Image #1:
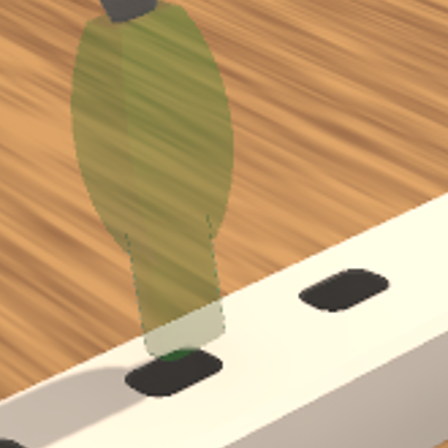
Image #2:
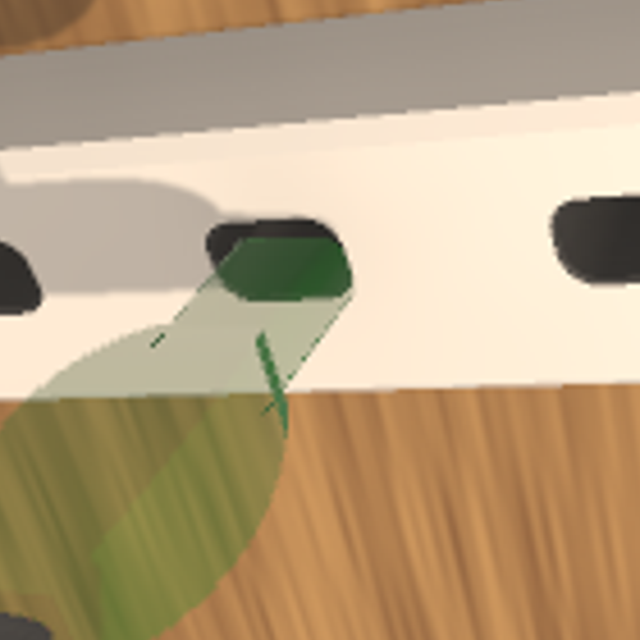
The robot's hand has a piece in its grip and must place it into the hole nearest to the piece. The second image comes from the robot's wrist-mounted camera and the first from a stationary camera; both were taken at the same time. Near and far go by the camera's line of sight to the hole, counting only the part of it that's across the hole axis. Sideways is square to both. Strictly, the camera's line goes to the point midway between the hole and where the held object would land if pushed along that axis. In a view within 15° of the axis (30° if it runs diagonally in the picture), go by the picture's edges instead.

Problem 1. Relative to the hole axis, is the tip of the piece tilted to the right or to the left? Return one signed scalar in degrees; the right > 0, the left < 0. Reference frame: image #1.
6
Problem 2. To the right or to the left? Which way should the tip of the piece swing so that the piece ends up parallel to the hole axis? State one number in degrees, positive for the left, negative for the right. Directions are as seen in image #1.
6
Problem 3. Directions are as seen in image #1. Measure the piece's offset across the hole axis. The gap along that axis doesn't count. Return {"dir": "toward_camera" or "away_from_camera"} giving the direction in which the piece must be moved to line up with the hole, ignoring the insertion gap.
{"dir": "toward_camera"}
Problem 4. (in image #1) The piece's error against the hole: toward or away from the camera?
Away
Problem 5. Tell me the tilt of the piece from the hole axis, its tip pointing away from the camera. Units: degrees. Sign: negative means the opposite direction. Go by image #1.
-1
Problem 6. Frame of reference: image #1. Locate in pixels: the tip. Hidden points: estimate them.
(185, 341)
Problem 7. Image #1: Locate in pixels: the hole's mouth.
(174, 372)
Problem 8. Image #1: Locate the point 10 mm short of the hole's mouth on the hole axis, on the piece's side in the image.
(171, 304)
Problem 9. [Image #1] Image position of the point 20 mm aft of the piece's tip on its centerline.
(164, 204)
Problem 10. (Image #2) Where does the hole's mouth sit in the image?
(278, 261)
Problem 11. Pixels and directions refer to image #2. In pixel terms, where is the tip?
(296, 267)
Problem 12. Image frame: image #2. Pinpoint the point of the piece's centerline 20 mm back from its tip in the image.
(187, 406)
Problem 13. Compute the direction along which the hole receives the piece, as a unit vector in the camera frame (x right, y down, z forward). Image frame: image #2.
[0.30, -0.69, 0.66]
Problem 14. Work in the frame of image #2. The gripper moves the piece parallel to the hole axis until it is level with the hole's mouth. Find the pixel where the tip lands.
(308, 247)
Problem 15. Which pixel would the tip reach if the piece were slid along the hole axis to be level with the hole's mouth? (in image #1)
(186, 360)
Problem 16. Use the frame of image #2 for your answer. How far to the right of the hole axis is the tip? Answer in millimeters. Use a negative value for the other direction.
1.6
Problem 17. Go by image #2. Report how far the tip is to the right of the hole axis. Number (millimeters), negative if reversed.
1.6
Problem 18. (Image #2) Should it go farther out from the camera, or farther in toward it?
Farther out from the camera, 3.1 mm.
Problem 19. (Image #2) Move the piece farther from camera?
Yes
